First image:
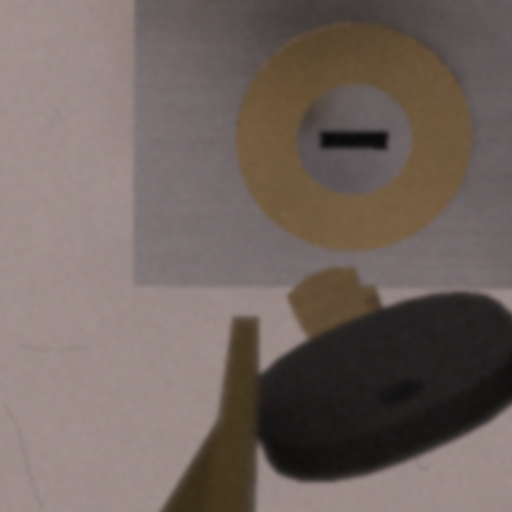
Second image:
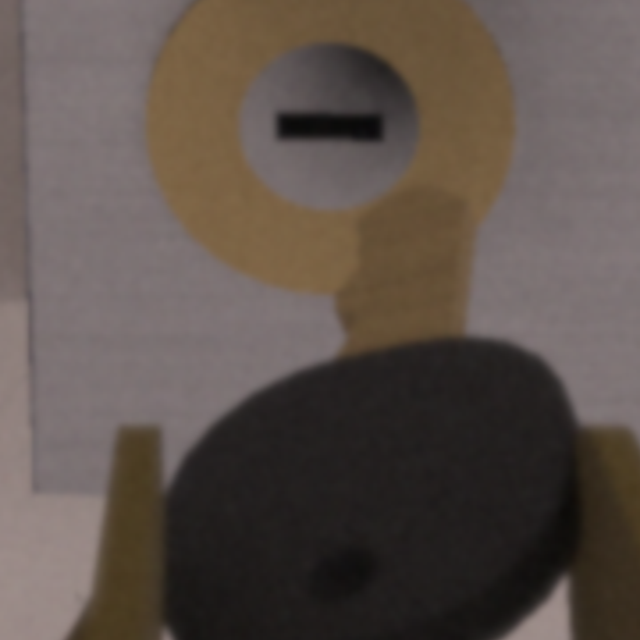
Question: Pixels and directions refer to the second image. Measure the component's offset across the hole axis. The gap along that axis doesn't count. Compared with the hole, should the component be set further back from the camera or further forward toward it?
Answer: Further back
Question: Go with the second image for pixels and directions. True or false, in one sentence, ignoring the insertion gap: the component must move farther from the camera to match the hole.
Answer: True, it must move farther from the camera.
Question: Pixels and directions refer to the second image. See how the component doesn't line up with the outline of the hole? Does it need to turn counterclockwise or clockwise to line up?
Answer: clockwise
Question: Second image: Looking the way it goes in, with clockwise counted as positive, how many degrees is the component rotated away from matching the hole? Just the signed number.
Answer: -20.4
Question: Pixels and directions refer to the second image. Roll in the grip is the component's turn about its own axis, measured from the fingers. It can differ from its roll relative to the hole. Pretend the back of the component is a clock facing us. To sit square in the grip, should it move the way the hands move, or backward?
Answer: It should move the way the hands move, 21.3°.
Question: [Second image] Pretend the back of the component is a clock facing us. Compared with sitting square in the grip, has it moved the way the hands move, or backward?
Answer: It has moved backward, 21.3°.
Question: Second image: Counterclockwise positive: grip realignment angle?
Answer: -21.3°
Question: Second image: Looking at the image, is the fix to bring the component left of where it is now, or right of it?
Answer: The fix is to bring it left.
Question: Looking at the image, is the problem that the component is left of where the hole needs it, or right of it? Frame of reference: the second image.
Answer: It's right of it.
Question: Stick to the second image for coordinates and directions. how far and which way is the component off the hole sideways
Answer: 5.8 mm right
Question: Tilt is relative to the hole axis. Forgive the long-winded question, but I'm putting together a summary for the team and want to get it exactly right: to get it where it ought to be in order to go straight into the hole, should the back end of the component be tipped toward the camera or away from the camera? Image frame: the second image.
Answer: Toward
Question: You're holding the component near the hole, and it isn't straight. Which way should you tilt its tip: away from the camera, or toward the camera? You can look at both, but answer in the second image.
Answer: away
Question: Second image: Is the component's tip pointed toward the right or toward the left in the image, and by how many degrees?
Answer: Toward the right, 8.2°
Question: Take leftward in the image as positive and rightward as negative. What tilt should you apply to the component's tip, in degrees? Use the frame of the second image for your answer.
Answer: 8.2°
